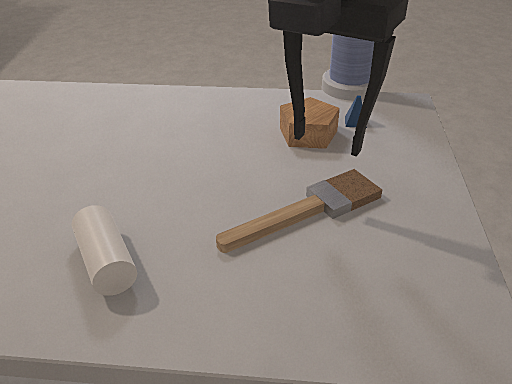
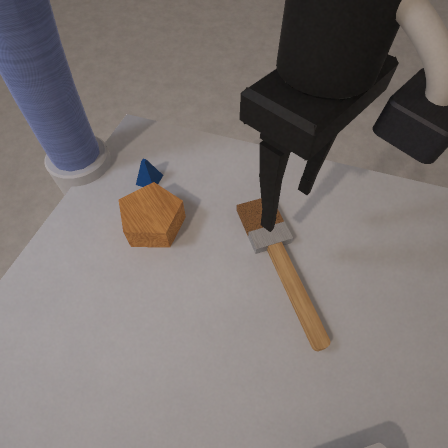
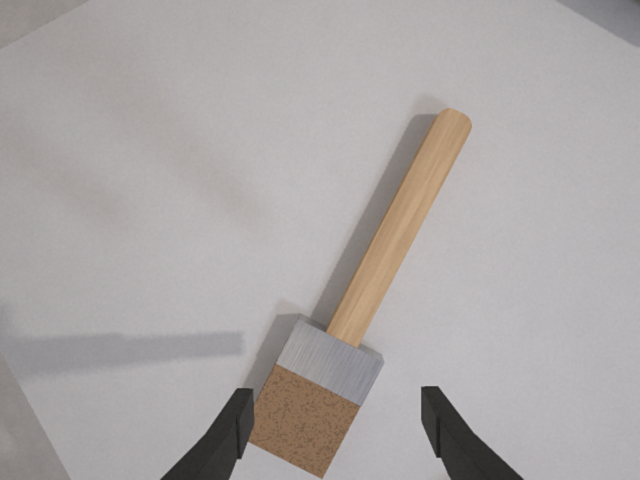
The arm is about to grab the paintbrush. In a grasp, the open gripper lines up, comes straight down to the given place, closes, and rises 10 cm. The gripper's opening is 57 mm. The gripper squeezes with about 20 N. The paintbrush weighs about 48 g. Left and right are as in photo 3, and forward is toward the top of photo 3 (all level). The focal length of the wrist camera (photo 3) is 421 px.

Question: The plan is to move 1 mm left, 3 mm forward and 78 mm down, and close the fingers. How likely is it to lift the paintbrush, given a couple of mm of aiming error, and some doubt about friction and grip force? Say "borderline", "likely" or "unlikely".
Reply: likely

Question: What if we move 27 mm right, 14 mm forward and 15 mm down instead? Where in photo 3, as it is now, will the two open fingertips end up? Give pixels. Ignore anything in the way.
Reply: (332, 352) and (485, 350)

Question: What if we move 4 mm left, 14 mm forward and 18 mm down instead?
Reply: (252, 348) and (402, 346)

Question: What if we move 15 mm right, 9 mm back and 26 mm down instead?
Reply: (302, 399) and (444, 397)

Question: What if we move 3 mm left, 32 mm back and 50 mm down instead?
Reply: (269, 423) and (391, 422)

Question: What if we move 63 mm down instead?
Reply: (277, 347) and (393, 345)

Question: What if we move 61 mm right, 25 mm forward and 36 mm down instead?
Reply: (414, 311) and (552, 308)

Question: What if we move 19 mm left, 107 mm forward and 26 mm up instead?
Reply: (161, 61) and (375, 53)

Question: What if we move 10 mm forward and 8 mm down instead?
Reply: (258, 369) and (416, 367)
